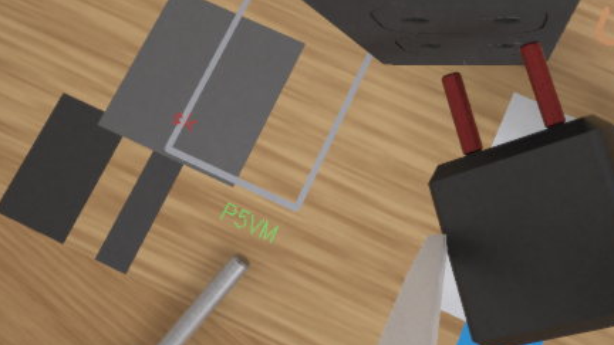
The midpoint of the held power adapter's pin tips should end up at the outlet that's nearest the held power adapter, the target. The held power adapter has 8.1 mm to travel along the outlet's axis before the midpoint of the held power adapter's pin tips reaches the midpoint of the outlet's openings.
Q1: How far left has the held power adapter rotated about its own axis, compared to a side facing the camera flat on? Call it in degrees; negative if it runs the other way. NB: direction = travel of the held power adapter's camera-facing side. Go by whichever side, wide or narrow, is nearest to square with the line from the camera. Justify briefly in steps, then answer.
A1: Across its tip, its midline runs from (442, 77) to (538, 40)
Square to the camera, that would run from (435, 76) to (541, 42)
So it's rolled about 23° left
Answer: 23

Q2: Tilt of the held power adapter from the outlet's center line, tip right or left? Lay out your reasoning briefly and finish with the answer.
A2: Tip at (488, 59)
50 mm back along its center line: (567, 308)
If it were straight, that would be at (487, 321)
The difference has a component of 79.3 px right
At about 5.26 px/mm, that's 79.3 / 5.26 = 15.1 mm
Its tail end leans asin(15.1 / 50) = 18° that way, so its tip points left
Answer: left

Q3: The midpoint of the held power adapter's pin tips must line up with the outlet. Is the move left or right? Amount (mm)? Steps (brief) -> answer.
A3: Tip at (488, 59), outlet at (460, 21)
Gap along the axis ≈ 8.1 mm
Pushed straight in, it lands at (488, 21)
Its miss has a component of 28.0 px right
Scale that way ≈ 4.75 px/mm
Offset = 28.0 / 4.75 = 5.9 mm
Answer: 5.9 mm left

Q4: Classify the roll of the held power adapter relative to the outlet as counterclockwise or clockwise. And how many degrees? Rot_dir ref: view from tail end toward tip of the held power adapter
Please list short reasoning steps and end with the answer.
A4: Across its tip, its midline runs from (442, 77) to (538, 40)
Matched to the outlet, that would run from (435, 76) to (541, 43)
So it's rolled about 25° counterclockwise
Answer: 25° counterclockwise

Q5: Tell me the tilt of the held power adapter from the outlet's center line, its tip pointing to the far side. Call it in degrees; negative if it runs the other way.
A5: 1

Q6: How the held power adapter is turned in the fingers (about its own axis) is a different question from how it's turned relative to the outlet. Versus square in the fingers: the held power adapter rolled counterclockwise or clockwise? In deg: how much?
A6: 25° counterclockwise
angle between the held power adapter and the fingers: 62°
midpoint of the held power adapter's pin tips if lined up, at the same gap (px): (460, 59)
